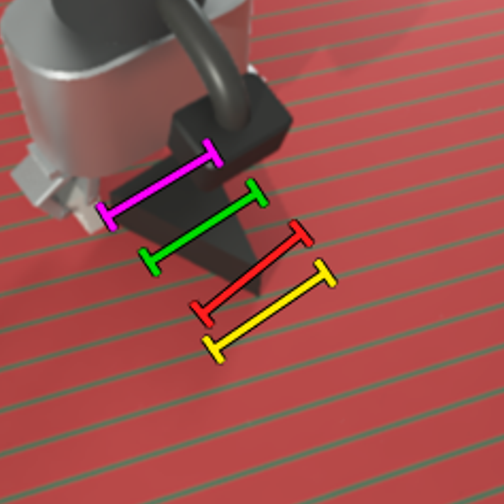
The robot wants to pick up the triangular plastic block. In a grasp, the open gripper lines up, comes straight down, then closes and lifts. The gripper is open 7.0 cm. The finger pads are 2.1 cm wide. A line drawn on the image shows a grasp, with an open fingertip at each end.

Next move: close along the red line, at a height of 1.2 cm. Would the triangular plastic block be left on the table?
No.
